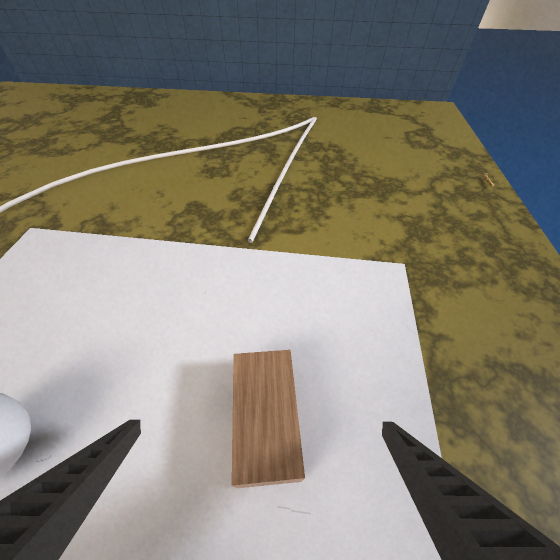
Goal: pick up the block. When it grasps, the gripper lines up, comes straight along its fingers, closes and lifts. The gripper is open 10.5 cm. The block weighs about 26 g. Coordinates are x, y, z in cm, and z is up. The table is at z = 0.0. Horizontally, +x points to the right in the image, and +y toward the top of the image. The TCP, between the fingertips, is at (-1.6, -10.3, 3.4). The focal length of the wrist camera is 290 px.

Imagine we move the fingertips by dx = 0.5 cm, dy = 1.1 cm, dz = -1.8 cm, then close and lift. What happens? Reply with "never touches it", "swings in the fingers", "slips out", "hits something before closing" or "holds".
holds

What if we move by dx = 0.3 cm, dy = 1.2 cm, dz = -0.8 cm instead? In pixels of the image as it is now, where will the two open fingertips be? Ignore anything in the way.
(160, 403) and (377, 405)

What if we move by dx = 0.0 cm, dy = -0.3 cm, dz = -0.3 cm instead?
(141, 436) and (381, 438)

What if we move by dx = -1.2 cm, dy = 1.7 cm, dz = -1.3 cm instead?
(137, 394) and (344, 396)

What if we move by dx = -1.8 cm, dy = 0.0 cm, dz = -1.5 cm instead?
(113, 433) and (335, 435)

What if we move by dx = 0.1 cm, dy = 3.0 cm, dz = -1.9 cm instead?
(172, 373) and (362, 375)
